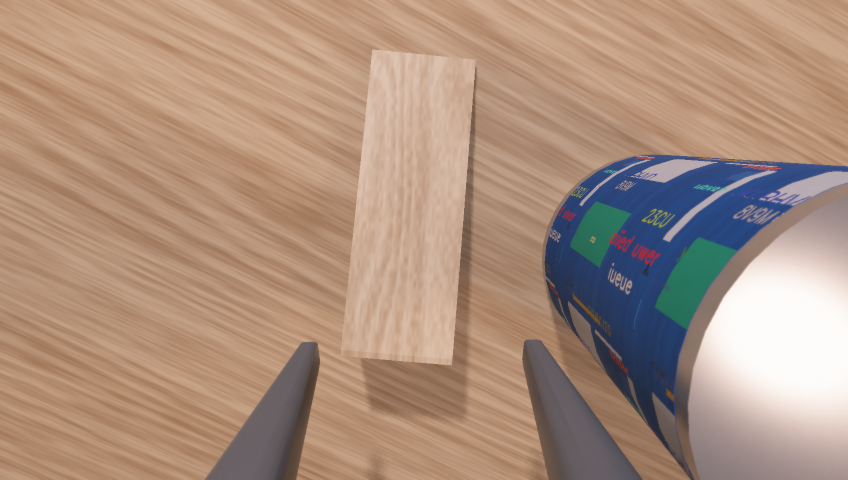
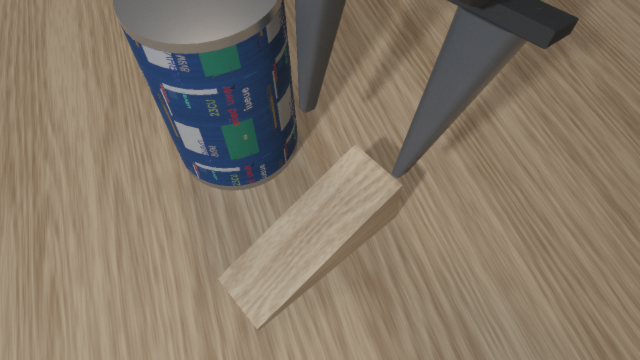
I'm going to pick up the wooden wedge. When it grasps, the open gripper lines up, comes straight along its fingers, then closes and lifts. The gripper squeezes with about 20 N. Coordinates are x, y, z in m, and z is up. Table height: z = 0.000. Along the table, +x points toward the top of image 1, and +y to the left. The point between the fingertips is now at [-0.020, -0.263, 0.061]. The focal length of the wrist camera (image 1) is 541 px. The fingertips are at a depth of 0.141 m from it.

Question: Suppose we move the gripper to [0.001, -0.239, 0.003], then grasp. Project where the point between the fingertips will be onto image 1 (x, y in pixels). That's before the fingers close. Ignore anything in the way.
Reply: [353, 233]

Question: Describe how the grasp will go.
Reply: A finger hits the wooden wedge on the way in.

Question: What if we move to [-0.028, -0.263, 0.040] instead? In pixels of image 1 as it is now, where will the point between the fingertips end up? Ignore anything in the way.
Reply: [420, 351]

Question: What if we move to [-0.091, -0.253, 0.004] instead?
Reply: [395, 469]

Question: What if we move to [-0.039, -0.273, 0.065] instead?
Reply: [459, 425]

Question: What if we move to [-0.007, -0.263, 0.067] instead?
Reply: [421, 310]

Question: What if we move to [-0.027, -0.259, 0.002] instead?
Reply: [407, 306]

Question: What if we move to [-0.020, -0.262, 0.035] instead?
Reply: [415, 319]
